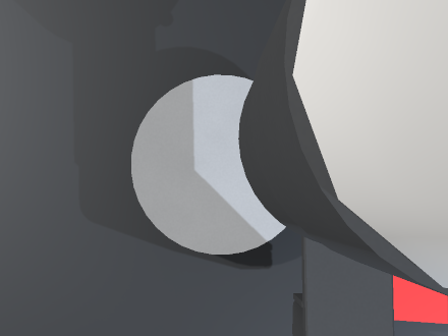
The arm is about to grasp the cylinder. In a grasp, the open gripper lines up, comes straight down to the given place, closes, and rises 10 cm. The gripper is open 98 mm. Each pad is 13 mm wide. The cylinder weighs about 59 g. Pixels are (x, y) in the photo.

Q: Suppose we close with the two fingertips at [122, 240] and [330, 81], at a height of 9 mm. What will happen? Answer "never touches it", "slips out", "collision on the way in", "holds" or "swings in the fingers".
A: holds
